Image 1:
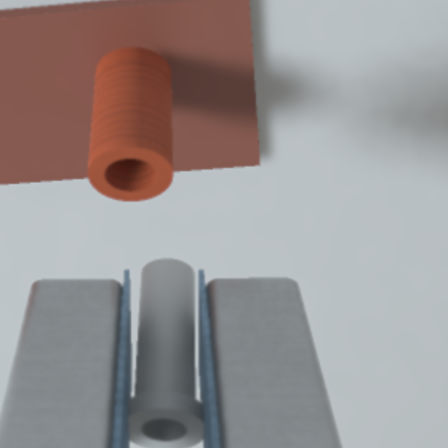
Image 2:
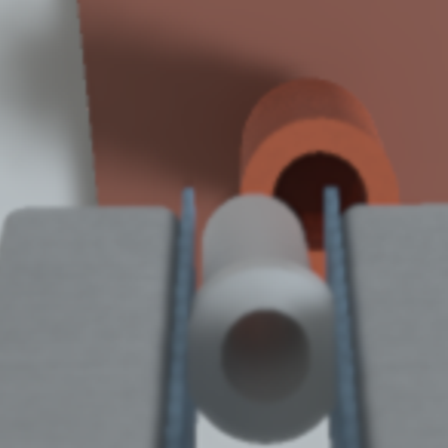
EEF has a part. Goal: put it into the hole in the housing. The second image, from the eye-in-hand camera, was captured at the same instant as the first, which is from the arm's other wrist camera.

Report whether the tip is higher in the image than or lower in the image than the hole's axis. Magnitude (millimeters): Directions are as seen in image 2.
higher, 0.5 mm
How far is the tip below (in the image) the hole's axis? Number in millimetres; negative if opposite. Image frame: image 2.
-0.5
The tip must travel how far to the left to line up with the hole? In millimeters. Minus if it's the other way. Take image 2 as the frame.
-5.5
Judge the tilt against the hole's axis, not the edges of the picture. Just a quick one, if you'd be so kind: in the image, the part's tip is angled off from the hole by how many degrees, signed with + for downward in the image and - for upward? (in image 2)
-3°
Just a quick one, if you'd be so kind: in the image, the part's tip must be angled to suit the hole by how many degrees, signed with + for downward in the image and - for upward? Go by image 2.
+3°
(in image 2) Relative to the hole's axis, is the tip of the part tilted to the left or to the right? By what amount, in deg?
left, 2°
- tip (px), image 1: x=167, y=274
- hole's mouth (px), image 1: x=130, y=175
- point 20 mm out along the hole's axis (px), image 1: x=126, y=297
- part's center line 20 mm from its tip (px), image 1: x=164, y=426
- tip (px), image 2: x=253, y=247
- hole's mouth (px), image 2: x=319, y=201
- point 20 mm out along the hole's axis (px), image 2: x=332, y=268
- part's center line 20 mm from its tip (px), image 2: x=265, y=352
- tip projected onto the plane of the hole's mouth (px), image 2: x=252, y=195
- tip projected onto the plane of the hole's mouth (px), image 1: x=166, y=177
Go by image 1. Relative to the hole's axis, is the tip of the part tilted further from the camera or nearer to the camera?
further
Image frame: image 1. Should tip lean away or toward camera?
toward
